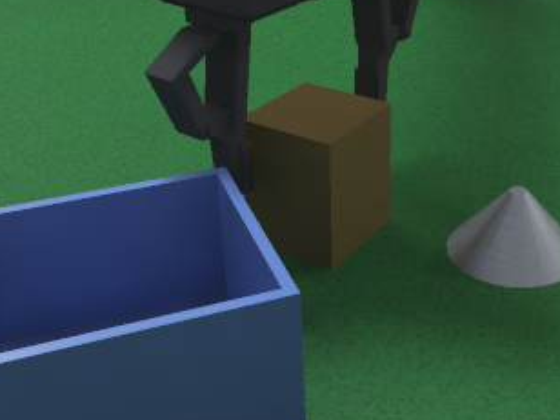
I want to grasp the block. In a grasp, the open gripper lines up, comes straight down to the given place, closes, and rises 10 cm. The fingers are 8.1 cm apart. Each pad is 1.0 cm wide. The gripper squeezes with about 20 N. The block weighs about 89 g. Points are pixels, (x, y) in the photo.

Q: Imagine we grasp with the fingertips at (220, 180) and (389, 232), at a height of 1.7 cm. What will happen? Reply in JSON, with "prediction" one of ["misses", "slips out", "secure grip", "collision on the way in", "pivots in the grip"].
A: {"prediction": "secure grip"}
